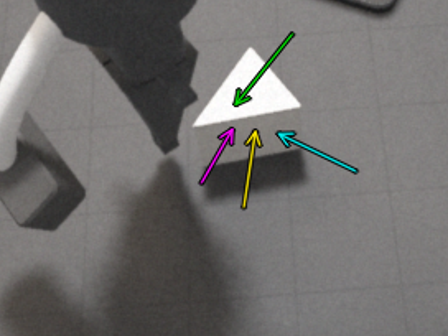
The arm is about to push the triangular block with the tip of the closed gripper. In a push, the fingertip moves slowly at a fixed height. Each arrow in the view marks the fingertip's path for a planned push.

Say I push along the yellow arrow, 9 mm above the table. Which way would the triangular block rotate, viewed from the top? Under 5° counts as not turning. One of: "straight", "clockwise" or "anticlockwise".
straight

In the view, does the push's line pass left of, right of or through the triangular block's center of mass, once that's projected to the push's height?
Through it

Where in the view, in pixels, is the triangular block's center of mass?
(251, 114)

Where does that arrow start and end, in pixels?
From (243, 207) to (255, 131)
